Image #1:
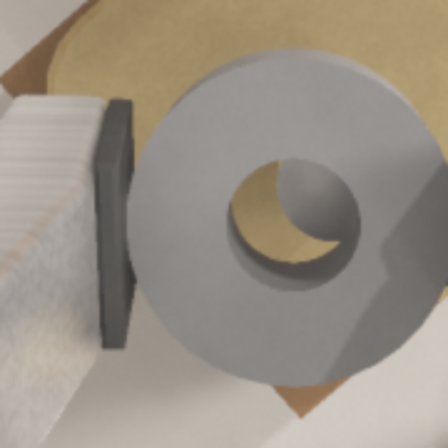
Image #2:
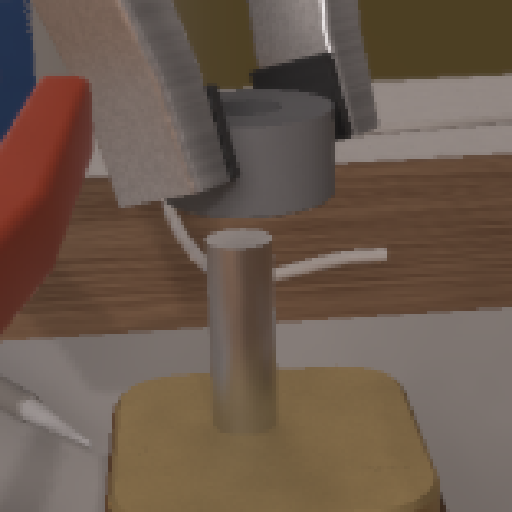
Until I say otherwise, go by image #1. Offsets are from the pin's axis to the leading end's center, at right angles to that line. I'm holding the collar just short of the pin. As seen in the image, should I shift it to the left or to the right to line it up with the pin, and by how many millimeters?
To the right, 4 mm
